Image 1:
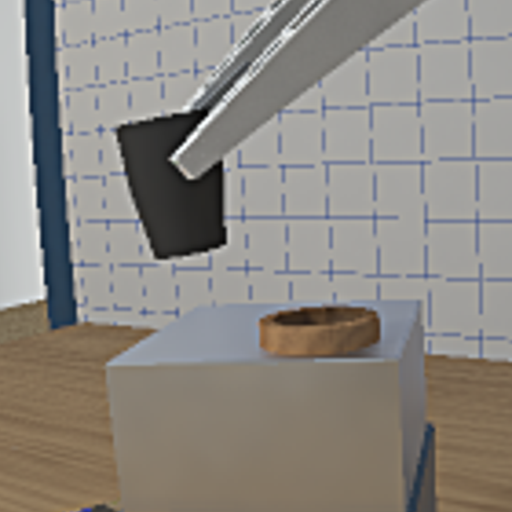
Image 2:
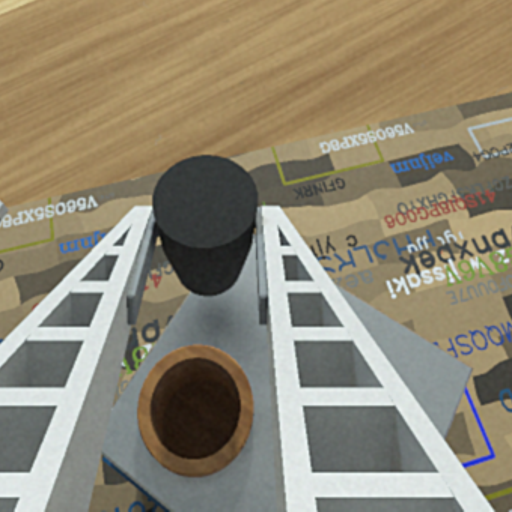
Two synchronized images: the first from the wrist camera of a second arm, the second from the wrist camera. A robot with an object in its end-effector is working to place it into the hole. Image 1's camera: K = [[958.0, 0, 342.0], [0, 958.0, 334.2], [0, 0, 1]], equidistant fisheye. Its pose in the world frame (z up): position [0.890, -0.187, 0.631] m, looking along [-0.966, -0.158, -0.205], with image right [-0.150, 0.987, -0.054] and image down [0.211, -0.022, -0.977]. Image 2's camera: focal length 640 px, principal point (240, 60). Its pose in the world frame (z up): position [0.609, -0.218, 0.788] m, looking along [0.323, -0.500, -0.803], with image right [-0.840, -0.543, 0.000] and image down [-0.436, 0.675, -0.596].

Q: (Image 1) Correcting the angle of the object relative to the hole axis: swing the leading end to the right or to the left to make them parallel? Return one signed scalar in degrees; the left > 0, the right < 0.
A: +7
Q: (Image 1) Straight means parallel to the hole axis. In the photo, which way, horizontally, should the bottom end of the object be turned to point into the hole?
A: Left
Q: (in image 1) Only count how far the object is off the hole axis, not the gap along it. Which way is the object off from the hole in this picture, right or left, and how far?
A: Left, 33 mm
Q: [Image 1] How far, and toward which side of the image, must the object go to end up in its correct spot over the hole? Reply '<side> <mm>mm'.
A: right 33mm
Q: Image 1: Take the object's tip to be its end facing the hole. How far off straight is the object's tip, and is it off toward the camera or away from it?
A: 2°, away from the camera
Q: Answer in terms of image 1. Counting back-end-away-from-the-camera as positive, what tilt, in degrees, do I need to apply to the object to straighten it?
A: 2 degrees
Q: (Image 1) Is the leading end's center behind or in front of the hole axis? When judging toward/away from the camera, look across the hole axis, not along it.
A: in front
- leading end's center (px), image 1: (190, 250)
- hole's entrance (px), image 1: (318, 316)
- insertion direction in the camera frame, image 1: [0.05, 0.98, 0.20]
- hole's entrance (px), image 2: (195, 406)
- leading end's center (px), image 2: (208, 264)
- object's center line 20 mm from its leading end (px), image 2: (207, 229)
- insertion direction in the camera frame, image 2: [0.00, 0.60, 0.80]
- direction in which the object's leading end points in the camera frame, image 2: [-0.01, 0.69, 0.72]
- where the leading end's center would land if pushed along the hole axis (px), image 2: (211, 287)
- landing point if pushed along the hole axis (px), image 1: (197, 330)
